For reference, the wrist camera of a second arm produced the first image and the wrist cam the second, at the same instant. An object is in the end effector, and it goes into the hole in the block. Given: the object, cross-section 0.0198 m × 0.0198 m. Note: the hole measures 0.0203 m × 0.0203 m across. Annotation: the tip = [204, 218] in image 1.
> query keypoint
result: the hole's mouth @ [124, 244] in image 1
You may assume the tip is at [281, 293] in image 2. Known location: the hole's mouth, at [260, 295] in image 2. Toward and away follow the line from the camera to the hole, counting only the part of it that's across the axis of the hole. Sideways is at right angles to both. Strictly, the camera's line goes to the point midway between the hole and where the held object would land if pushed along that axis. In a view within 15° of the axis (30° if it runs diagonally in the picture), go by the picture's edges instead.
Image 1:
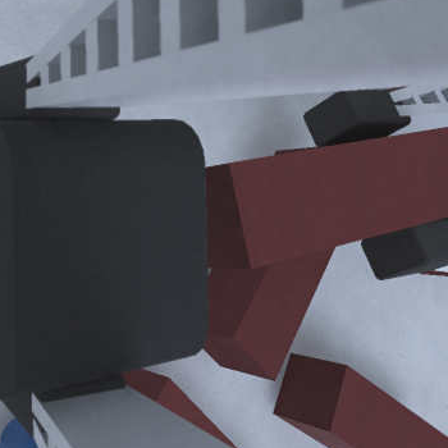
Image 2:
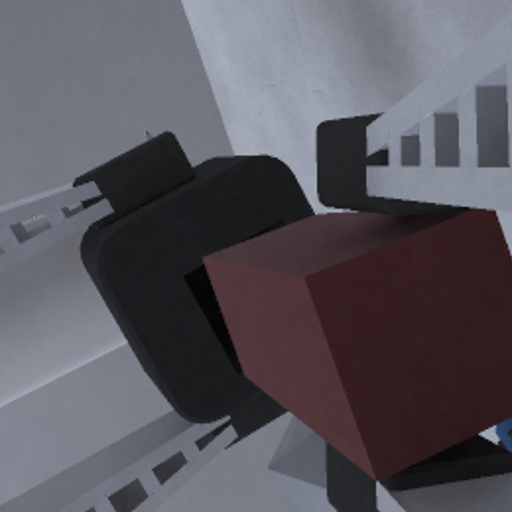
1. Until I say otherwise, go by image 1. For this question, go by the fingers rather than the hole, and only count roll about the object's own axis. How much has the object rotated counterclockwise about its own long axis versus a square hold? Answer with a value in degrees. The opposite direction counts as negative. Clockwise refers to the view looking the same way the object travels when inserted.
17

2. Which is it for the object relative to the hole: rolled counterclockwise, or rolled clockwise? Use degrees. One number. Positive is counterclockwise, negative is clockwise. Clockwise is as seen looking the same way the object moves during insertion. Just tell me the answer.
-10

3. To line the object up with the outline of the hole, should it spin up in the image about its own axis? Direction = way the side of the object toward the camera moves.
no

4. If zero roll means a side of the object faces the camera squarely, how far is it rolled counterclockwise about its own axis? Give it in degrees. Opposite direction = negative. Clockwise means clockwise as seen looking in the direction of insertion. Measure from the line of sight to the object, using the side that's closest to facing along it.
5

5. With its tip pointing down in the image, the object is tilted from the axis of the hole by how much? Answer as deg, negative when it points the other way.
5

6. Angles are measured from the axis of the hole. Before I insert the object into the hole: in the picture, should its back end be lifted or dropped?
Dropped

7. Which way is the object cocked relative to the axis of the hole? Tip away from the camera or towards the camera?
away

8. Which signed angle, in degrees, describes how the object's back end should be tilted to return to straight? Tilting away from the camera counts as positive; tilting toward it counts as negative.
+3°
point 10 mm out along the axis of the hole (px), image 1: [167, 238]
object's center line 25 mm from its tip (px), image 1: [294, 199]
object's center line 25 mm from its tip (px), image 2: [320, 304]
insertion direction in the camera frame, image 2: [-0.36, 0.01, 0.93]
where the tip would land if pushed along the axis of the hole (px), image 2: [251, 280]
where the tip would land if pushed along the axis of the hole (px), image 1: [124, 226]

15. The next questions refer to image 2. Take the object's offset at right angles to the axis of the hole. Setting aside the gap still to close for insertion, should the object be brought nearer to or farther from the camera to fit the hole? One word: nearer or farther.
farther

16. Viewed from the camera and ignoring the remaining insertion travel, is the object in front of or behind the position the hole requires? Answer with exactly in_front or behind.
in_front
